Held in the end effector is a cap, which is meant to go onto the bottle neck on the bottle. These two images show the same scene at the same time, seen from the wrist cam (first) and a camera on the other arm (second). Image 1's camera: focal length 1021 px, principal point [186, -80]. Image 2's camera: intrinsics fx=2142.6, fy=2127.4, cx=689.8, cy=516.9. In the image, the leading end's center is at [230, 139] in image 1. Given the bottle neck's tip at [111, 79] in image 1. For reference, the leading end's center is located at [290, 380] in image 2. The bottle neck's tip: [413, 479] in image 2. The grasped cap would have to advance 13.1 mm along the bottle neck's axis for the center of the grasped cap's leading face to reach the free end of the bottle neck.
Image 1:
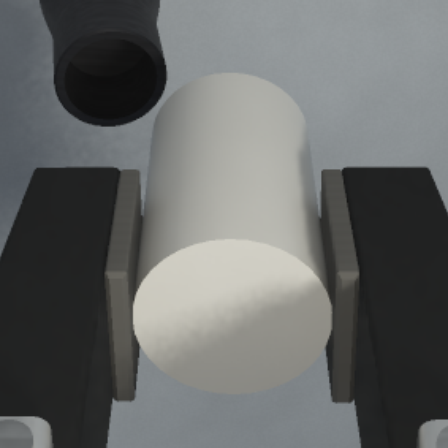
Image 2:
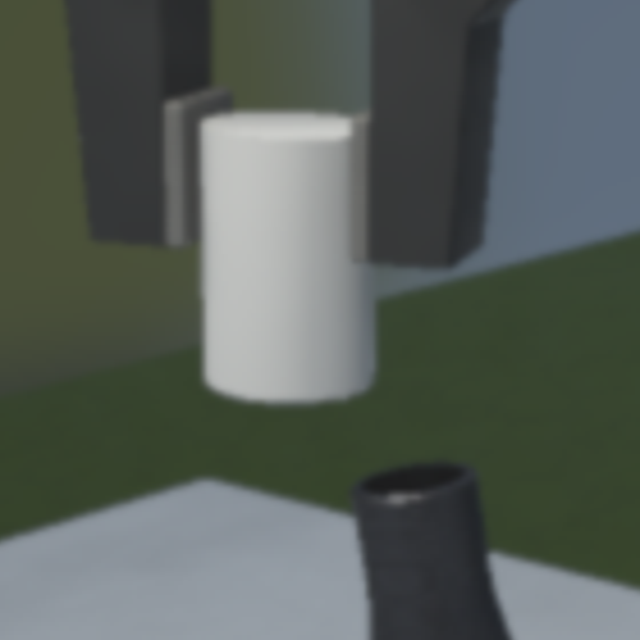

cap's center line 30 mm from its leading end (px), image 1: [231, 308]
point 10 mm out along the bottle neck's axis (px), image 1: [115, 119]
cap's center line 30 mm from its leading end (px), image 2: [288, 138]
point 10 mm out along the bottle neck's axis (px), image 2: [400, 401]
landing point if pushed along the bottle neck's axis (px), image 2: [308, 480]
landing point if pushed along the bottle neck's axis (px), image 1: [214, 86]
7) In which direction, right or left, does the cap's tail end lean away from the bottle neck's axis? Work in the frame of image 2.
right
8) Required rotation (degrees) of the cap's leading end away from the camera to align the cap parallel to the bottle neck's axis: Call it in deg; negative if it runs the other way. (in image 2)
-3
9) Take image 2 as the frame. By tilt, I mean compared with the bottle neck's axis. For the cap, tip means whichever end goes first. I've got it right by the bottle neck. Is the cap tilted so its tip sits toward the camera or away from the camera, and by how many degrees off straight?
Tip away from the camera, 3°
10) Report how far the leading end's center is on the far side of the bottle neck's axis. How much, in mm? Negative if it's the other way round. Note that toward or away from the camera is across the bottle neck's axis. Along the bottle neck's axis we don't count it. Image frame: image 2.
7
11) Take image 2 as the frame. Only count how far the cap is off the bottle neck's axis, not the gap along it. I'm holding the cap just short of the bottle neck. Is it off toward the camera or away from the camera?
It's off away from the camera.
